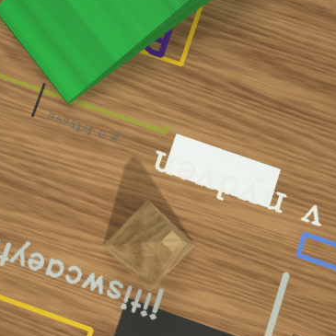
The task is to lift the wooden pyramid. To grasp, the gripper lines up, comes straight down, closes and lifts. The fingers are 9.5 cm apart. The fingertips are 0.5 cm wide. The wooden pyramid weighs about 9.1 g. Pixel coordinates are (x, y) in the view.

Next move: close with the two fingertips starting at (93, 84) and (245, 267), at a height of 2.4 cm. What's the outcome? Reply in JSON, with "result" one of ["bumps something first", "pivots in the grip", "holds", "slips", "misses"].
{"result": "misses"}
